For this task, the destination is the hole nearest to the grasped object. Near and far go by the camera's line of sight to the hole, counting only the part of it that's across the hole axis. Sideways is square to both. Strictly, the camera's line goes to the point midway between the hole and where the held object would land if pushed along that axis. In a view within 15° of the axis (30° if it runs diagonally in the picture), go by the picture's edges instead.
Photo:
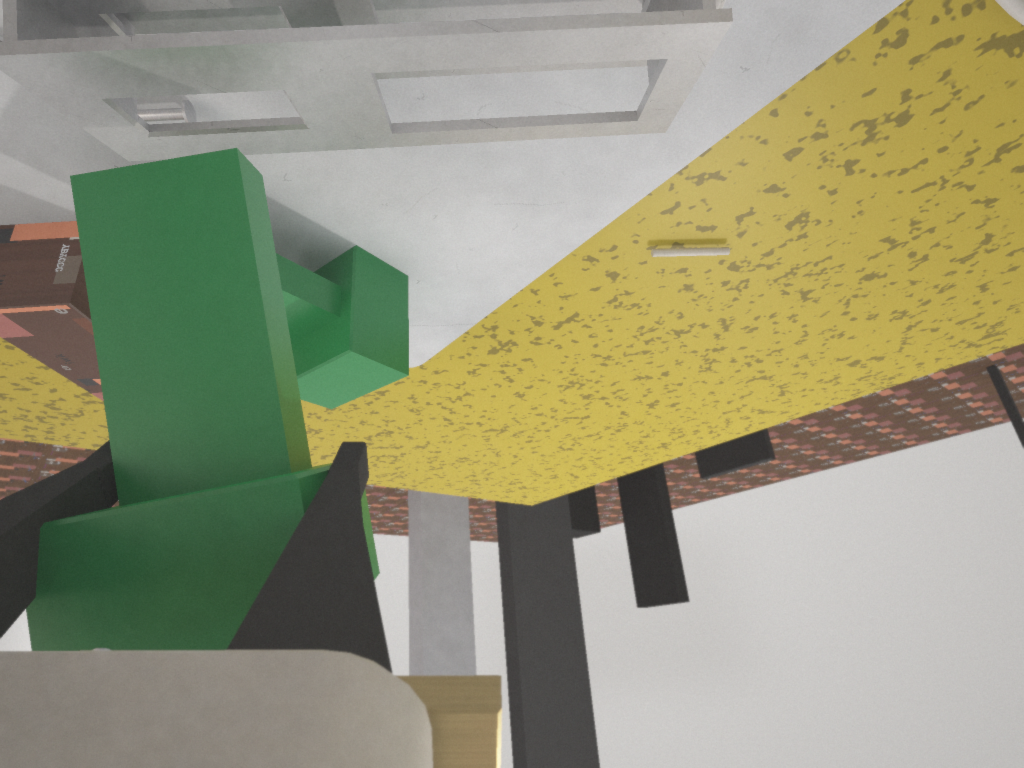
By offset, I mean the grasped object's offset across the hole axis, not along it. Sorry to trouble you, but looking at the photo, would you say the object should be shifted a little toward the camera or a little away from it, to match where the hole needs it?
toward
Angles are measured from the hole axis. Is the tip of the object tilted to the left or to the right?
The tip is tilted to the left.
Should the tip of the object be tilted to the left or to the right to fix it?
The tip should be tilted to the right.
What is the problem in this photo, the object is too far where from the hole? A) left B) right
A
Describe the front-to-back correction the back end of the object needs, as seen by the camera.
Leaning away from the camera
